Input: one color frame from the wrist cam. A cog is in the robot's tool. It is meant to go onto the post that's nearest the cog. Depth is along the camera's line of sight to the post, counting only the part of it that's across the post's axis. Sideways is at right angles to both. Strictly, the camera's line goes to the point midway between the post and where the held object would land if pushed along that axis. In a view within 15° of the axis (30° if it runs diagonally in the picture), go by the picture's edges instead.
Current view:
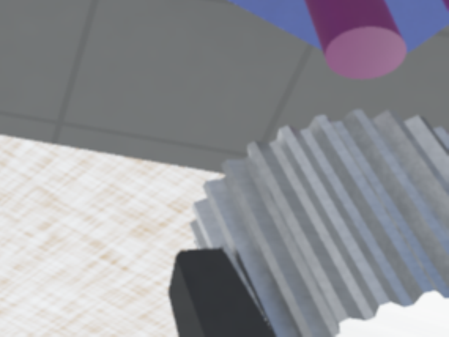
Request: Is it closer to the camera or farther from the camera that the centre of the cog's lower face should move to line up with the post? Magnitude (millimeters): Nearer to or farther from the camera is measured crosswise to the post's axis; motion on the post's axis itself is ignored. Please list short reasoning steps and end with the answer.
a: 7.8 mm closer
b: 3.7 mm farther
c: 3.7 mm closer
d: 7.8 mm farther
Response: Leading end at (323, 199), post at (365, 53)
Gap along the axis ≈ 18.7 mm
Pushed straight on, it lands at (289, 88)
Its miss has a component of 19.2 px farther from the camera
Scale that way ≈ 5.19 px/mm
Offset = 19.2 / 5.19 = 3.7 mm
=> c
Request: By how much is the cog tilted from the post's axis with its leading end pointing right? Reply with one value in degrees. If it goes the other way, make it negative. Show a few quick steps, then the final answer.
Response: Leading end at (323, 199)
10 mm back along its center line: (365, 273)
If it were straight, that would be at (345, 272)
The difference has a component of 18.6 px right
At about 9.44 px/mm, that's 18.6 / 9.44 = 2.0 mm
Its back end leans asin(2.0 / 10) = 12° that way, so its leading end points left
=> -12
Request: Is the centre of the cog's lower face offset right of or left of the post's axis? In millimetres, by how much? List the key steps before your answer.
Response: Leading end at (323, 199), post at (365, 53)
Gap along the axis ≈ 18.7 mm
Pushed straight on, it lands at (289, 88)
Its miss has a component of 84.0 px left
Scale that way ≈ 7.95 px/mm
Offset = 84.0 / 7.95 = 10.6 mm
=> 10.6 mm left
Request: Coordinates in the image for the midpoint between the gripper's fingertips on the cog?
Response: (364, 254)
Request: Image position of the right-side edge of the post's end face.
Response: (405, 45)
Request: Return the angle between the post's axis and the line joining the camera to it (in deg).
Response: 47
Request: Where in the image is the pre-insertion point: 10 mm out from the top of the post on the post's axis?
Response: (388, 110)
